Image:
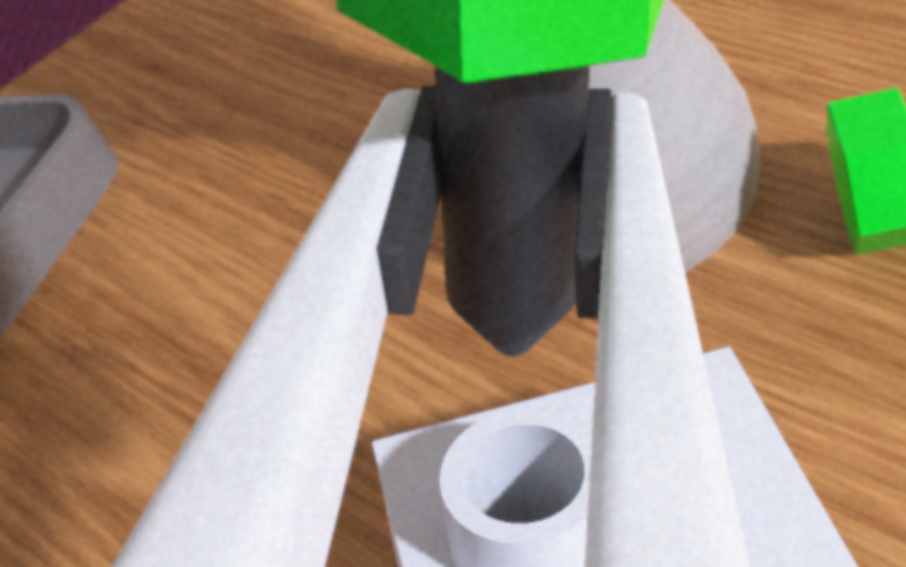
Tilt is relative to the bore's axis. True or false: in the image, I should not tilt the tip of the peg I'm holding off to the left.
True
